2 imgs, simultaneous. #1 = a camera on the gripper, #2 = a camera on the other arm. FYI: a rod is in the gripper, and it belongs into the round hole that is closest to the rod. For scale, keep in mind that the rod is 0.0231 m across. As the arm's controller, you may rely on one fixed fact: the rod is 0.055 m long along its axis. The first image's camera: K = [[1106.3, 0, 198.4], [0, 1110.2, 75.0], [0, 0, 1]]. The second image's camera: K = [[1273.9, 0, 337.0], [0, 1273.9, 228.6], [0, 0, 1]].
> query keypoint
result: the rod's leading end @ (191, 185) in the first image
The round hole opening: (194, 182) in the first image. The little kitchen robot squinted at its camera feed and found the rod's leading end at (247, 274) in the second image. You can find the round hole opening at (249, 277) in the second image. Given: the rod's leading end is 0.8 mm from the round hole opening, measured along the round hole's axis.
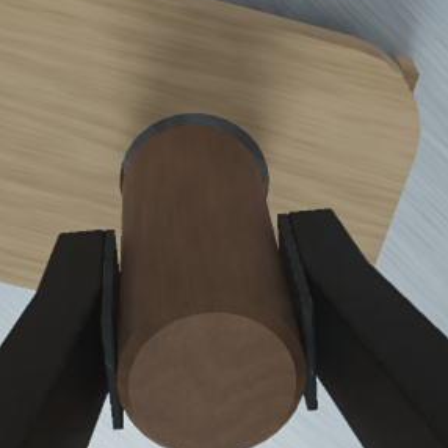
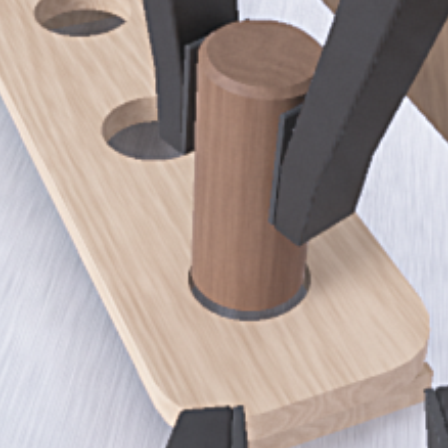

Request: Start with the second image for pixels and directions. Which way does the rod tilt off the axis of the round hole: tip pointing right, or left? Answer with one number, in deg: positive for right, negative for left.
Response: -3
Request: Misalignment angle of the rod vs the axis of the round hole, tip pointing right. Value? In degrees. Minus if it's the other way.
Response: -3
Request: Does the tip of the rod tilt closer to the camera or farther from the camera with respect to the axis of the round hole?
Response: farther
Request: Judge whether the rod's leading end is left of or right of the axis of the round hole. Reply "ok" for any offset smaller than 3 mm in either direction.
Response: ok
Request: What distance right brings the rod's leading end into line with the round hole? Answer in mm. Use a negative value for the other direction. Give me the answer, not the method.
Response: 0.4
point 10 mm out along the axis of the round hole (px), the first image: (193, 210)
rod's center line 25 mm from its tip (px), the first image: (199, 260)
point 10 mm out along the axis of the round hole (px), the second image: (250, 240)
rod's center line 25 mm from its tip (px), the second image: (254, 182)
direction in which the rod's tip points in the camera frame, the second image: [-0.10, 0.72, 0.68]
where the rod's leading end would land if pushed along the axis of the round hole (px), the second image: (247, 276)
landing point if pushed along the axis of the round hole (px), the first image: (191, 183)
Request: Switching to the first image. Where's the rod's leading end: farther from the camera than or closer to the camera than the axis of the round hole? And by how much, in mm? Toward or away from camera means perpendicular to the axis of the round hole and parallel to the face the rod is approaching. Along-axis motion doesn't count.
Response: 0.2 mm farther
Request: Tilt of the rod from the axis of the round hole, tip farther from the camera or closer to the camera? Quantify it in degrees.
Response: 1° farther
